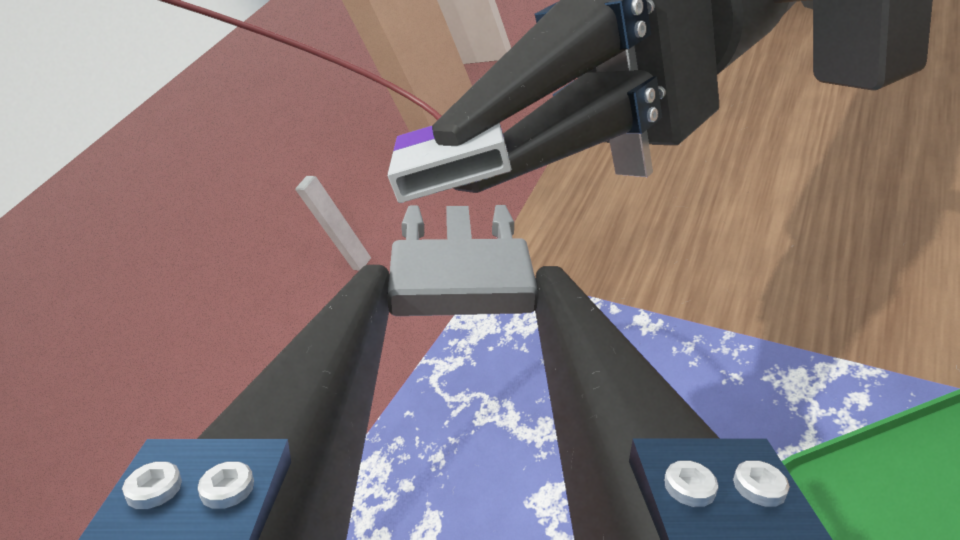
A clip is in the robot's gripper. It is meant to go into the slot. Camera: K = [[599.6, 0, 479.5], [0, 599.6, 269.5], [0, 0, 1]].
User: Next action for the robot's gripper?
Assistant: Swing the clip's back end 5.1 degrees nearer to the camera, pivoting on its leading end. Twist it 17.4 degrees anticlockwise, as seen from its back end. Shift the clip 2 mm to the left and 8 mm nearer to the camera. Then slide it straight in.
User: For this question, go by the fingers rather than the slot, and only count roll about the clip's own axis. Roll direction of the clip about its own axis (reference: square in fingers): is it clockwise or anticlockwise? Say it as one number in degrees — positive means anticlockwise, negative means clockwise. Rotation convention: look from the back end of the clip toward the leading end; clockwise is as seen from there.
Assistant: -0.2
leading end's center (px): [457, 213]
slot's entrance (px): [449, 173]
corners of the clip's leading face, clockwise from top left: [407, 205], [506, 204], [505, 220], [408, 221]
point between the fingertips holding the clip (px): [462, 287]
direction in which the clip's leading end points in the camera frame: [-0.07, -0.58, 0.81]
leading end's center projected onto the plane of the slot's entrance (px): [456, 195]
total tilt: 5.3 degrees
